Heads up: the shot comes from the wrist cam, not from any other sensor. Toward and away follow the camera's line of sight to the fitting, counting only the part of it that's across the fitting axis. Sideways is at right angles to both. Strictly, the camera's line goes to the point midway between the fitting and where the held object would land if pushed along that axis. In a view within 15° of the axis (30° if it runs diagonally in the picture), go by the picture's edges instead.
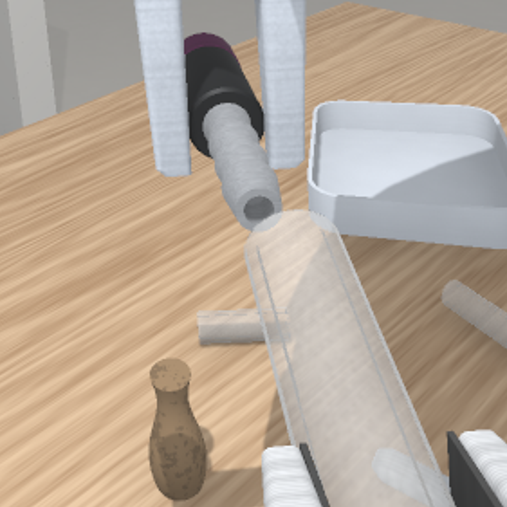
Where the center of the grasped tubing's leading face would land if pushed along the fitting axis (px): (274, 206)
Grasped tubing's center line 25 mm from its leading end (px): (359, 448)
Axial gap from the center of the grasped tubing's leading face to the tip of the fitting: 9 mm

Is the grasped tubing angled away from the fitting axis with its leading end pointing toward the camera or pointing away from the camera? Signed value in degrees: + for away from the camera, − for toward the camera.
-11

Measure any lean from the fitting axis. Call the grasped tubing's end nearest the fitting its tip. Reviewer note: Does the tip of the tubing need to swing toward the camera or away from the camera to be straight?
The tip needs to swing 11° away from the camera.
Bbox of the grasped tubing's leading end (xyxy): [244, 207, 339, 283]
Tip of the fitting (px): (259, 210)
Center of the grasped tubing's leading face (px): (291, 246)
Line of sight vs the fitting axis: 34°
